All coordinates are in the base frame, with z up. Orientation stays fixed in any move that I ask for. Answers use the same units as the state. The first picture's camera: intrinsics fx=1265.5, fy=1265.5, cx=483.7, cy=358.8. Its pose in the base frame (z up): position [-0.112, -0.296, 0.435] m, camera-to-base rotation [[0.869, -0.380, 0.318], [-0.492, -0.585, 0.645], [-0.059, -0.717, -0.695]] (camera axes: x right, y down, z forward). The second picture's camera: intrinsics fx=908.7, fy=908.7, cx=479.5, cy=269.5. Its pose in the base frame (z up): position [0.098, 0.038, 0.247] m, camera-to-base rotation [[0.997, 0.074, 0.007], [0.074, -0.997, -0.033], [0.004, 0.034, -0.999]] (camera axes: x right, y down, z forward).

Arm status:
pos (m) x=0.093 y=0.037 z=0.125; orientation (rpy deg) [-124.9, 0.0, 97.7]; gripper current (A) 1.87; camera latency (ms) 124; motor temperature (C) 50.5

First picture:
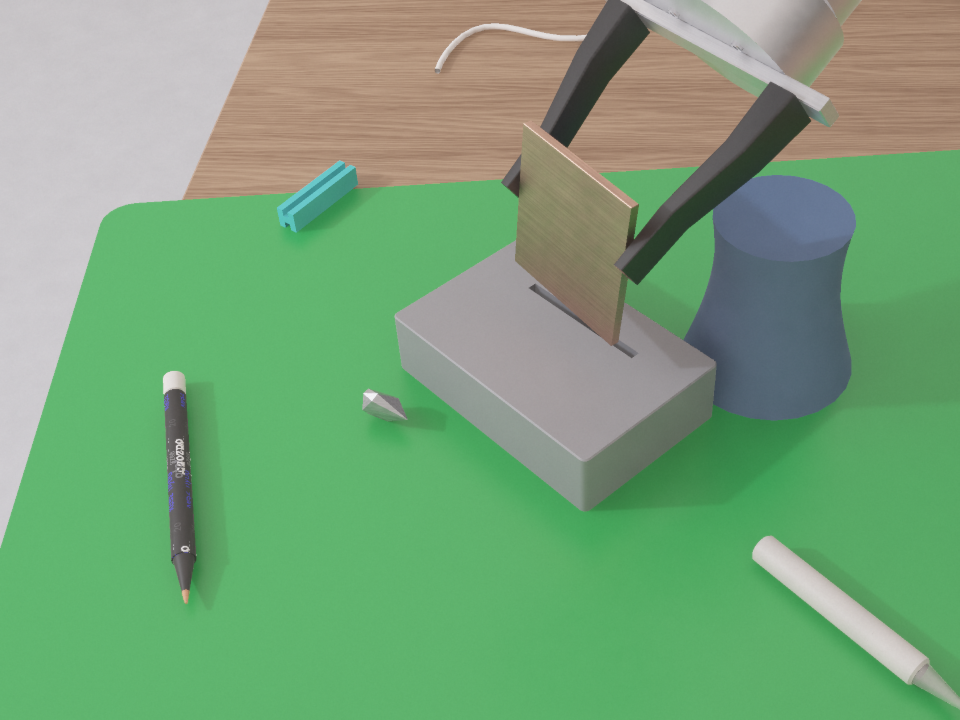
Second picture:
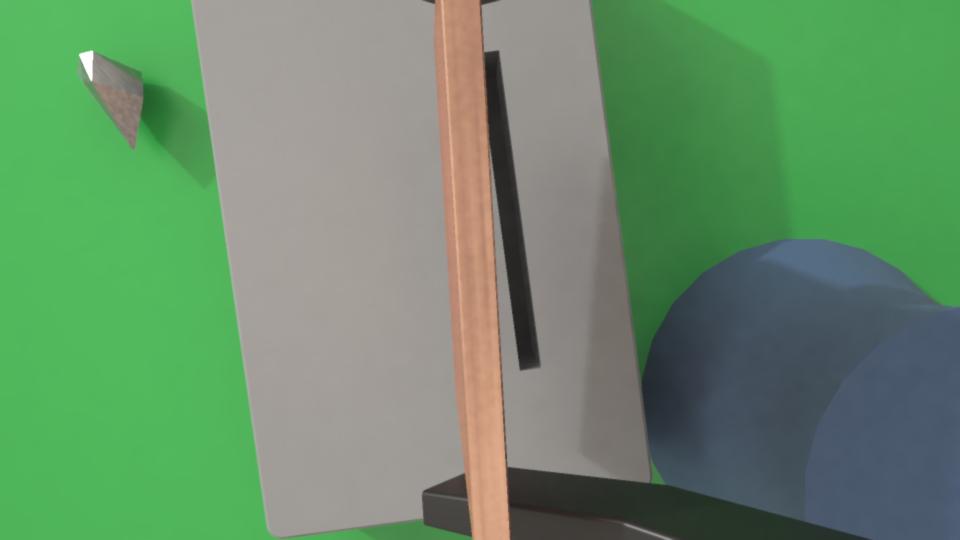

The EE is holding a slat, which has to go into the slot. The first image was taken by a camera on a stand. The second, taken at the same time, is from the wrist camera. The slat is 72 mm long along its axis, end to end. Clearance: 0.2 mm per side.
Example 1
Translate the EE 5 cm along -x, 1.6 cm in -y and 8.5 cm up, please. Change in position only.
x=-0.050 y=-0.016 z=0.085
